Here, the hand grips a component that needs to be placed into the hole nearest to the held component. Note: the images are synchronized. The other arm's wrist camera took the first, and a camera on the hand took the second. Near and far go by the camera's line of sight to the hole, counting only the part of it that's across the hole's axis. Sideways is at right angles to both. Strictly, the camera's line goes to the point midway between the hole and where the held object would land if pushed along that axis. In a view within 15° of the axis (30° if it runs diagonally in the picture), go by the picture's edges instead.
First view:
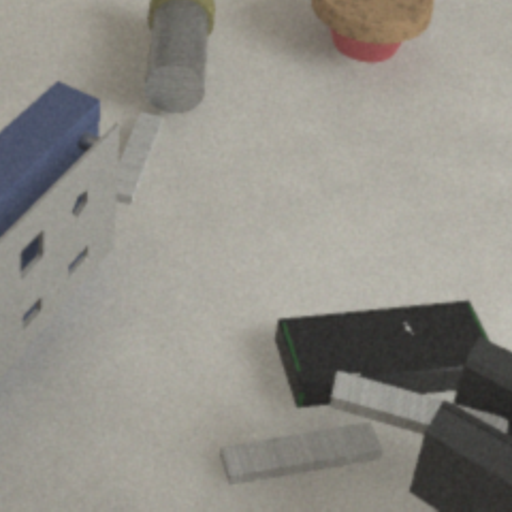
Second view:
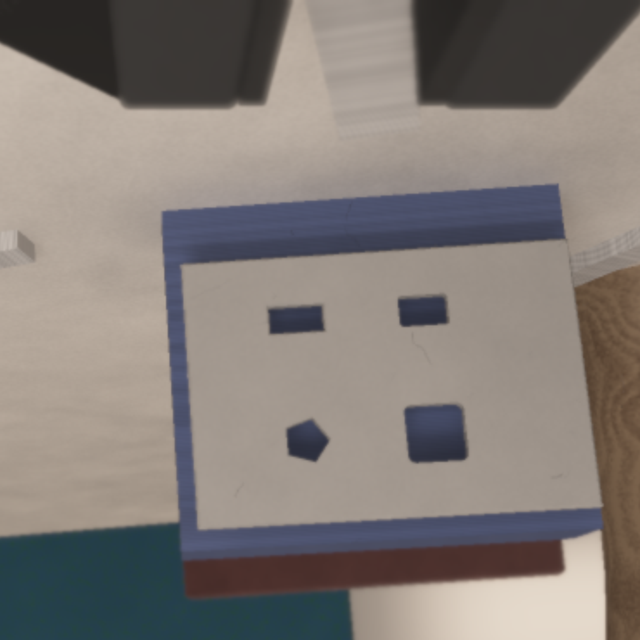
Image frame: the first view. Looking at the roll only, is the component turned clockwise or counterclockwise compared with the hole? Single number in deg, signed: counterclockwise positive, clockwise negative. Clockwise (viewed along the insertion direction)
-3
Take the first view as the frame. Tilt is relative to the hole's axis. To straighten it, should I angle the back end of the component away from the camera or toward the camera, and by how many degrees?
Toward the camera, 8 degrees
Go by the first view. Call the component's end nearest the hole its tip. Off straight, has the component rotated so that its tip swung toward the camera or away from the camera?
Toward the camera
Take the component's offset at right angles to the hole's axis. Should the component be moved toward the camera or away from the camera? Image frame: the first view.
away from the camera
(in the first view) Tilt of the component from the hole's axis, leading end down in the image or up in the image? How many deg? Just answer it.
Down, 12 deg
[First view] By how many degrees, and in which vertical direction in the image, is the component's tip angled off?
12° down
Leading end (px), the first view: (333, 389)
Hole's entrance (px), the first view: (78, 262)
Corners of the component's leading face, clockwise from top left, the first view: (337, 370), (335, 381), (330, 407), (331, 396)
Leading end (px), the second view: (379, 118)
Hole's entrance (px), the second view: (296, 318)
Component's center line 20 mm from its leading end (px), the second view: (362, 15)
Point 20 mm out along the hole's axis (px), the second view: (310, 277)
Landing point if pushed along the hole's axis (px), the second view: (300, 335)
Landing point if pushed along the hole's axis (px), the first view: (78, 254)
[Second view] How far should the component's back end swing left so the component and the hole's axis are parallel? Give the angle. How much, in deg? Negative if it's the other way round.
-13
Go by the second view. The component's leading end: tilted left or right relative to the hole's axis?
Right
